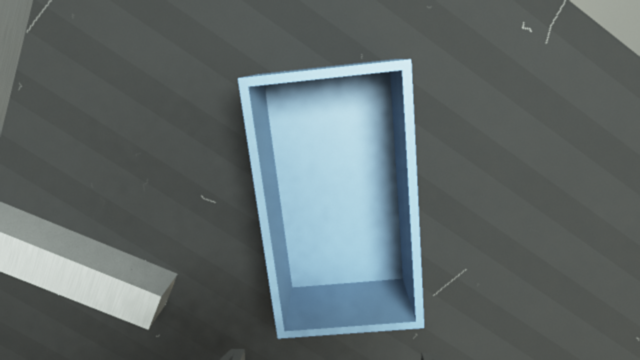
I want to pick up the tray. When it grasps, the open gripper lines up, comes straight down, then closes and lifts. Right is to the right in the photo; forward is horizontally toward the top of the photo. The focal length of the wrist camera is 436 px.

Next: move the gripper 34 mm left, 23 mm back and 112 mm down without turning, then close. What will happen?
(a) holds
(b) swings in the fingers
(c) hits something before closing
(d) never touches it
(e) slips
a

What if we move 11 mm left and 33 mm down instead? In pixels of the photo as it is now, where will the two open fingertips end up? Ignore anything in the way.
[233, 302] and [376, 304]

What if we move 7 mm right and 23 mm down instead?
[275, 317] and [428, 320]
